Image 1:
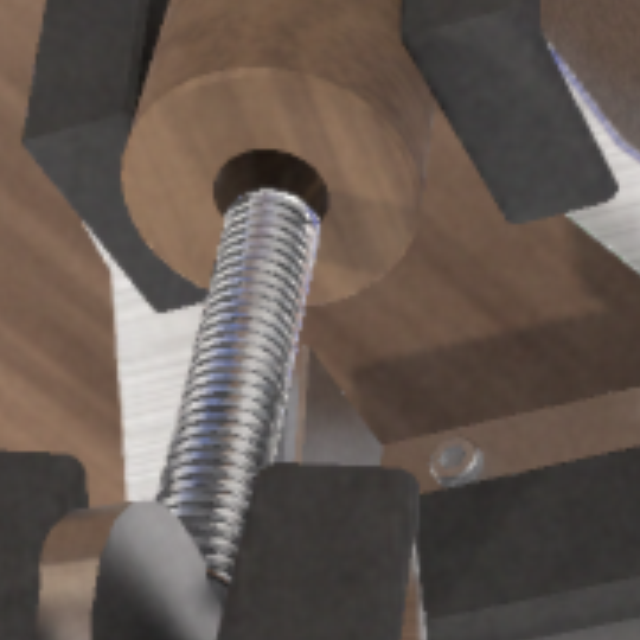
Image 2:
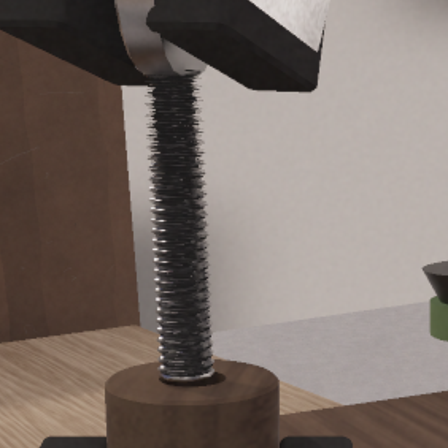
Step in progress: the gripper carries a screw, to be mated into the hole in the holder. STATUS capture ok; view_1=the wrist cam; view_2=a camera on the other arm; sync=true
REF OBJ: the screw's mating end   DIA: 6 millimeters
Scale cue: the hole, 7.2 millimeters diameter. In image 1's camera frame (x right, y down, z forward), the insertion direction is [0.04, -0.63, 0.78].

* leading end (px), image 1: [273, 223]
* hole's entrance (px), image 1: [270, 195]
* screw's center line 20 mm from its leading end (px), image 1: [221, 452]
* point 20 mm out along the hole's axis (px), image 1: [223, 415]
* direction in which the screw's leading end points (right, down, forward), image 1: [0.06, -0.64, 0.76]
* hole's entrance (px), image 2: [192, 378]
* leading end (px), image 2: [186, 375]
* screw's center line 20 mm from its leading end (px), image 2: [177, 185]
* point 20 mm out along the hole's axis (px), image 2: [188, 191]
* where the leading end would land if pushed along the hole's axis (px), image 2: [186, 381]
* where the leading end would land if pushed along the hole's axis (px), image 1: [275, 216]
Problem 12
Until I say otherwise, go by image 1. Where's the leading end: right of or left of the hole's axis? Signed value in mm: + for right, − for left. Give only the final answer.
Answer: +0.5
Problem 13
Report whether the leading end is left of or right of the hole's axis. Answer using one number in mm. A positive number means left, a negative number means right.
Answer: -0.5
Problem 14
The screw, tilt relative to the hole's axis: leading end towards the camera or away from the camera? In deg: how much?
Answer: 2° towards
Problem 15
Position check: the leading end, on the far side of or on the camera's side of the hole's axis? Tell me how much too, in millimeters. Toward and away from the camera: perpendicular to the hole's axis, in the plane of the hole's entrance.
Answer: 1.5 mm to the far side
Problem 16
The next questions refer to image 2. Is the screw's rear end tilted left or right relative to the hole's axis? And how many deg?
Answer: 1° left
